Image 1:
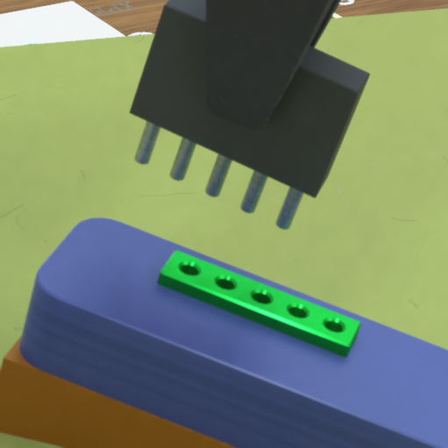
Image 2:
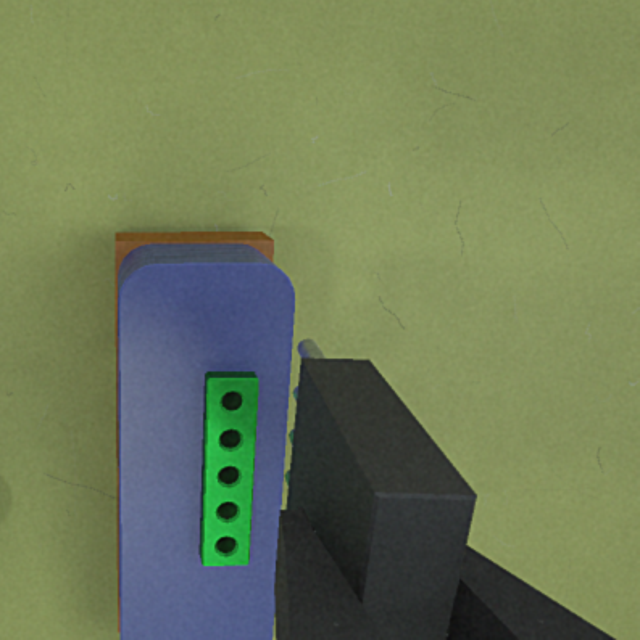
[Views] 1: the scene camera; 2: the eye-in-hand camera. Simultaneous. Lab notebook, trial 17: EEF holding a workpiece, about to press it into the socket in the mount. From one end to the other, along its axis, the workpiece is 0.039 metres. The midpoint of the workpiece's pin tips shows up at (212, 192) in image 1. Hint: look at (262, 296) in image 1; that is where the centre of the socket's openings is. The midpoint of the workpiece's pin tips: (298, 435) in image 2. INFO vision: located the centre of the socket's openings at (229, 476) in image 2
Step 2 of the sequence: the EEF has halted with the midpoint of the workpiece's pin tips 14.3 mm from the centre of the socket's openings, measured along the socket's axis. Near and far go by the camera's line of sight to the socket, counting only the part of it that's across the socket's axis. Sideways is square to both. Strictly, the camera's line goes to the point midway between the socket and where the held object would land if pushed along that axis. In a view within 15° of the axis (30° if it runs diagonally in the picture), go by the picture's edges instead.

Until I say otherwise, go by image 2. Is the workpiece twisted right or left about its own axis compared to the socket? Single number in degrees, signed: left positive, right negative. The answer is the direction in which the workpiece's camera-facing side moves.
0
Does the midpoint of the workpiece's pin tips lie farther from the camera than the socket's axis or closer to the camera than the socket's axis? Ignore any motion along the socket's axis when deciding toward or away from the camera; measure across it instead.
closer
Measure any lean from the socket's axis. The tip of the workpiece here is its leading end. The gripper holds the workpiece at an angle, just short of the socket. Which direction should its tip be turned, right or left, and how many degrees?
Left, 5 degrees
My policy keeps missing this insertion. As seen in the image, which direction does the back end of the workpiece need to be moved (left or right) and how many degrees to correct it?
Right, 5 degrees
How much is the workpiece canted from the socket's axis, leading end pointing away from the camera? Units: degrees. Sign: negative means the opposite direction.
-2
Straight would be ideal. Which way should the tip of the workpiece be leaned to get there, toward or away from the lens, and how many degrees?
Away from the lens, 2°
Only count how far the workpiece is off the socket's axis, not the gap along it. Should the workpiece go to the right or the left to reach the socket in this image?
The left
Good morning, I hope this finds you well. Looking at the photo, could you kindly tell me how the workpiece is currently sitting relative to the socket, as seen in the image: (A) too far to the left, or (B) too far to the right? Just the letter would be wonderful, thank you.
B
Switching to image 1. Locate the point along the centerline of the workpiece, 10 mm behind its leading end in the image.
(226, 154)
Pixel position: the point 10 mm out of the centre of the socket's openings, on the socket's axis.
(274, 257)
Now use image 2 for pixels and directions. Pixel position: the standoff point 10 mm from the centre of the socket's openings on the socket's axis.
(240, 510)
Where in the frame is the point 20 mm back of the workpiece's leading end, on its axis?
(336, 525)
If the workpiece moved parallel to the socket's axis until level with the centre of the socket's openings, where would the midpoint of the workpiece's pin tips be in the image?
(274, 395)
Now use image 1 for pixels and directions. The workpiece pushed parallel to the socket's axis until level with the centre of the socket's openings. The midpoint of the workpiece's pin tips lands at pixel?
(195, 248)
